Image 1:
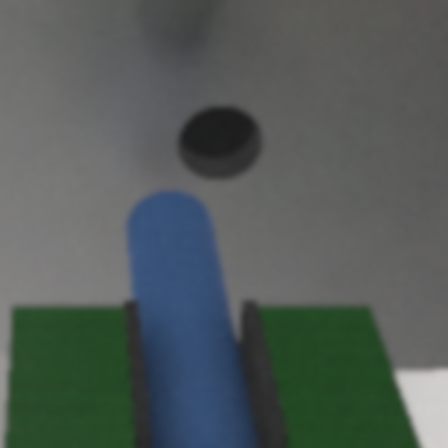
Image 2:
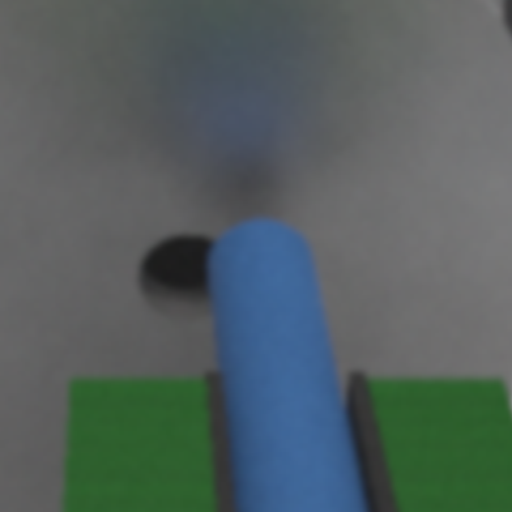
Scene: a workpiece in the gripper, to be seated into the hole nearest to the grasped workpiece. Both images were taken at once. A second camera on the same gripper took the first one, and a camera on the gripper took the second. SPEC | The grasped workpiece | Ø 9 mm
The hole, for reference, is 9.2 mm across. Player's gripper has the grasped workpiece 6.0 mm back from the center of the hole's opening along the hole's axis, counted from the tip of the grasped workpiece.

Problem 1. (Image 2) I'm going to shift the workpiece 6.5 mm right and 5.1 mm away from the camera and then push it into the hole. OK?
No. That move goes the wrong way. Move the workpiece 6.5 mm left and 5.1 mm away from the camera. Then guide it straight in.
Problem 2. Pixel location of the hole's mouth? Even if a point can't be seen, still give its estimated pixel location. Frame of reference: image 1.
(220, 143)
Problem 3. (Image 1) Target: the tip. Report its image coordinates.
(168, 221)
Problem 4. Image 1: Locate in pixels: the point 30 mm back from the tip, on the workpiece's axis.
(197, 423)
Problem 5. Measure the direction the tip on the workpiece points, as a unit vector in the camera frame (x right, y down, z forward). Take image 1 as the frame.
[0.00, -0.39, 0.92]
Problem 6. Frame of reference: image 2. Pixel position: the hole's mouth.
(188, 277)
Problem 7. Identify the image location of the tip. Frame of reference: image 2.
(259, 258)
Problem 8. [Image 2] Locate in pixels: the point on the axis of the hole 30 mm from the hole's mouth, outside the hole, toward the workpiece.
(203, 506)
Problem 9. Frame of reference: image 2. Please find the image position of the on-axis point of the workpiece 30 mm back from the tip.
(295, 499)
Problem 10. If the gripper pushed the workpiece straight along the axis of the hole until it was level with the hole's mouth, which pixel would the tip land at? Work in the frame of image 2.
(254, 221)
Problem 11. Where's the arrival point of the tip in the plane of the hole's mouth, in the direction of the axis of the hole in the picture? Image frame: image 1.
(163, 190)
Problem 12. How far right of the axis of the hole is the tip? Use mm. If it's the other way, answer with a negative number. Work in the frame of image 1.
-6.9
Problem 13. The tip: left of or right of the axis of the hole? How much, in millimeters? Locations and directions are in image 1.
left, 6.9 mm
